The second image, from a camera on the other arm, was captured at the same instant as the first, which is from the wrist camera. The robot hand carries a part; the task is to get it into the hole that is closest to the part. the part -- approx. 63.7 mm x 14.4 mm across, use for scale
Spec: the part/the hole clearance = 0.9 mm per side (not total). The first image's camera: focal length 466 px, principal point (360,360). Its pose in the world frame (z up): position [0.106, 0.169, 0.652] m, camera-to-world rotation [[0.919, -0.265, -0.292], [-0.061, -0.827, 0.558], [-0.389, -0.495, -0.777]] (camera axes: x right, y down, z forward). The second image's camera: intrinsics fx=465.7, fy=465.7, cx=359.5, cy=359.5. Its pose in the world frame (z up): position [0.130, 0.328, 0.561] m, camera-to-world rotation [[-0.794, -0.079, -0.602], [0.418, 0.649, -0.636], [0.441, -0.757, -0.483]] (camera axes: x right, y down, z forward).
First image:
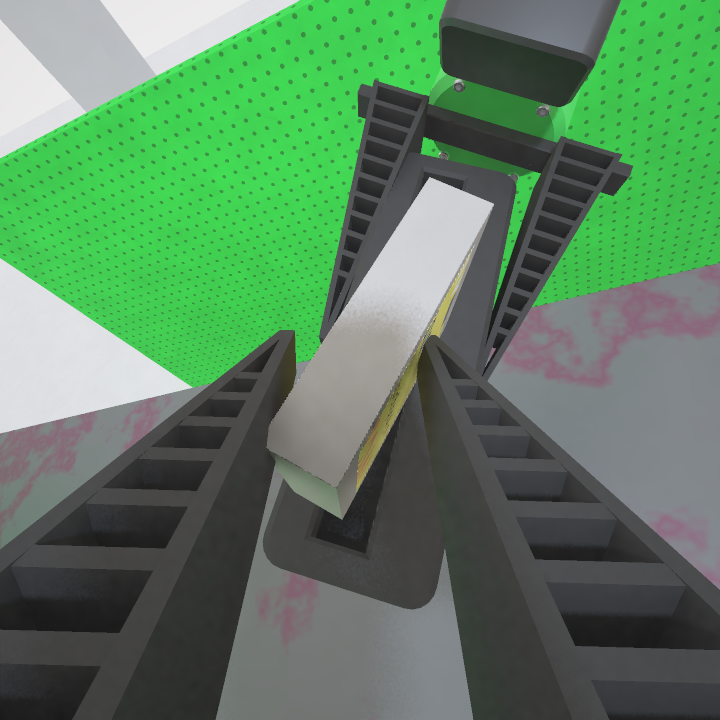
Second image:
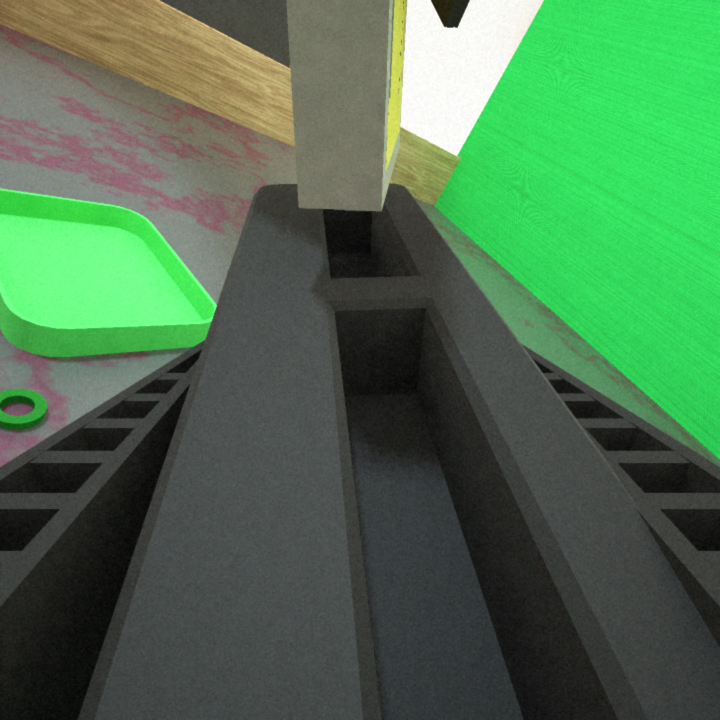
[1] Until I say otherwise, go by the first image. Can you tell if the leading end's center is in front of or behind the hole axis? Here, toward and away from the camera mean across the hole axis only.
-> behind
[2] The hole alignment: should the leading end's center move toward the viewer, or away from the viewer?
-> toward
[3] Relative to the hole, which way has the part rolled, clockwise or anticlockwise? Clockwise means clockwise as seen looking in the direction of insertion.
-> clockwise
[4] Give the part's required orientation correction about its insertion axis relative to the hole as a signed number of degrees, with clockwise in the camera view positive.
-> -13°
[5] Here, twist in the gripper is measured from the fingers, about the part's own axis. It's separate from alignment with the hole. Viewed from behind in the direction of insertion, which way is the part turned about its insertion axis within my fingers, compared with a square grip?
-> Clockwise
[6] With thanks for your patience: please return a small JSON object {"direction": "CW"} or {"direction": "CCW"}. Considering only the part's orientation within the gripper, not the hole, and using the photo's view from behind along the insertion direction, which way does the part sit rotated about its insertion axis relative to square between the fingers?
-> {"direction": "CW"}
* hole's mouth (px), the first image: (369,434)
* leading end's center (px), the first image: (375,403)
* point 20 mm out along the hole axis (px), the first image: (372,414)
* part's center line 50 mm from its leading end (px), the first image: (388,317)
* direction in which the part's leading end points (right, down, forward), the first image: [-0.02, 0.40, 0.92]
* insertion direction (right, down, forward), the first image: [-0.02, 0.40, 0.92]
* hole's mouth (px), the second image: (356,222)
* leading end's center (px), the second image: (361,170)
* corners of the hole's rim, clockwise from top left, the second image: (320,190), (372,189), (413,273), (330,275)
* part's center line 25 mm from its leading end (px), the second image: (362,37)
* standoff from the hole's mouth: 14 mm
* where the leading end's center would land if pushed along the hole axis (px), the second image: (360,229)
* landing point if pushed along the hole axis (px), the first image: (373,417)
